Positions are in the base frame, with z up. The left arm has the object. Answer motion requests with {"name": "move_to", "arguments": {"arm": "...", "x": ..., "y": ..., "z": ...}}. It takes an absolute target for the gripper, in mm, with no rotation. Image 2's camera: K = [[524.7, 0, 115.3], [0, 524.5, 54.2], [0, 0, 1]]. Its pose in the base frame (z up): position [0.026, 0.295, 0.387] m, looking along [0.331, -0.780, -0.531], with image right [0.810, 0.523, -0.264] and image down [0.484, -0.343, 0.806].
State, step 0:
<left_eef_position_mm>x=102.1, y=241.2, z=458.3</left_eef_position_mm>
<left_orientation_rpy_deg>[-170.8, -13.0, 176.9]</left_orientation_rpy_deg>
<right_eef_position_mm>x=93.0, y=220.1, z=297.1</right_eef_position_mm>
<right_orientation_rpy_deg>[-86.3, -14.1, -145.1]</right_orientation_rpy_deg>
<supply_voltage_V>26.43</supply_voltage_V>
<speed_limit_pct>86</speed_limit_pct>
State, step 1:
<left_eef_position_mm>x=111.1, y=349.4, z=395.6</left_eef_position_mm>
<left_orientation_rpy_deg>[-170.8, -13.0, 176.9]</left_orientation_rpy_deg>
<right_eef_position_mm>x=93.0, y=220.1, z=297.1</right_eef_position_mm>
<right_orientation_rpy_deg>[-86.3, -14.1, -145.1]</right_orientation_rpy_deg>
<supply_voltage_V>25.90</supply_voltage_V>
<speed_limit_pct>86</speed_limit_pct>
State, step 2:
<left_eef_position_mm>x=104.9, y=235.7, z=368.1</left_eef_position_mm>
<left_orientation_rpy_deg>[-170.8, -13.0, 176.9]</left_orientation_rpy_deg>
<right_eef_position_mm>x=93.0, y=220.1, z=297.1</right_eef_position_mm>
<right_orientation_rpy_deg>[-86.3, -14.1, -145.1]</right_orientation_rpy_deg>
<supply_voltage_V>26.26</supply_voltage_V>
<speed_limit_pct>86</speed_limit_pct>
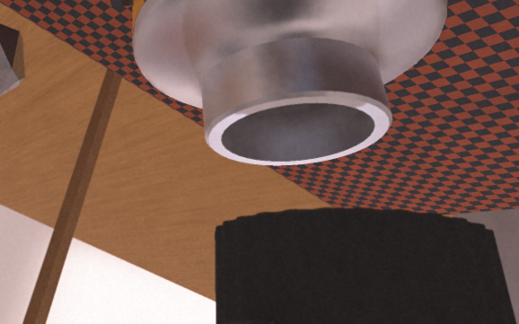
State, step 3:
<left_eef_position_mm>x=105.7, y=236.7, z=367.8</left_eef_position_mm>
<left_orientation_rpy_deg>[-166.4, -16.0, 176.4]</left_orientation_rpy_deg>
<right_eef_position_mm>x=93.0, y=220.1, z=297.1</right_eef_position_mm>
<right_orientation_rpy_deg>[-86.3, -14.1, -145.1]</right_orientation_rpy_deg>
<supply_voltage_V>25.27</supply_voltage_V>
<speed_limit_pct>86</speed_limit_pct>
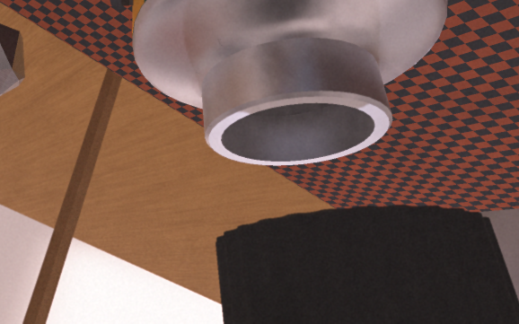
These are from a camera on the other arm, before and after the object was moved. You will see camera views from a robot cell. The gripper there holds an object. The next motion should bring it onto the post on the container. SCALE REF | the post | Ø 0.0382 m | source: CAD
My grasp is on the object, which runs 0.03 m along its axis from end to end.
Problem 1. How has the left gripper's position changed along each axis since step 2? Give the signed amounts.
x=0.8, y=1.0, z=-0.3

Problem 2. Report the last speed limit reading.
86%

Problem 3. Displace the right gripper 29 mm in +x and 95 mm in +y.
{"name": "move_to", "arguments": {"arm": "right", "x": 122.0, "y": 315.1, "z": 297.1}}
